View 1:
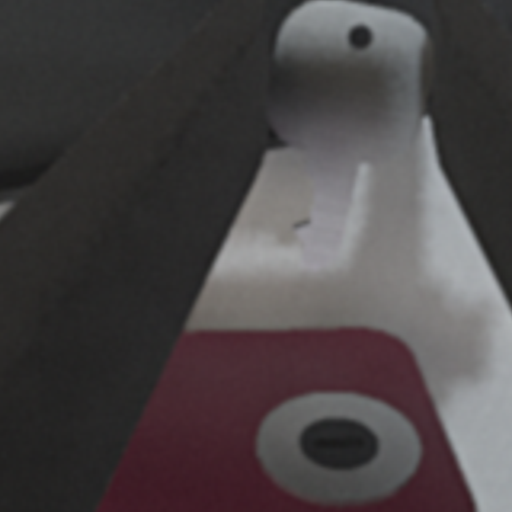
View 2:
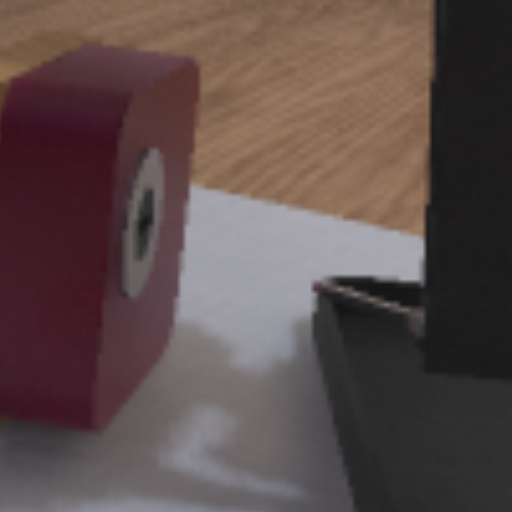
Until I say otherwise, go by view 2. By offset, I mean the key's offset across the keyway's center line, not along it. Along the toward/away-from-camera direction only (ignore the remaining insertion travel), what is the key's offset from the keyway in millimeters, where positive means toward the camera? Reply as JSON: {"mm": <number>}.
{"mm": -7.9}
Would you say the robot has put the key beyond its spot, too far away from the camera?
Yes
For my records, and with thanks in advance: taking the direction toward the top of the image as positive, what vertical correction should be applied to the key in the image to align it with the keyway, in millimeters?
+6.2 mm
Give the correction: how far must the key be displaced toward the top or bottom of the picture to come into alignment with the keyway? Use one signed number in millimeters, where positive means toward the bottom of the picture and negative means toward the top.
-6.2 mm
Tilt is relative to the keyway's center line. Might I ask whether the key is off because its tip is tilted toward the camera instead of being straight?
No
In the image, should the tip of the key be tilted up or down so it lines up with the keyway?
down
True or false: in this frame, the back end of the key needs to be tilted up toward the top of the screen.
True
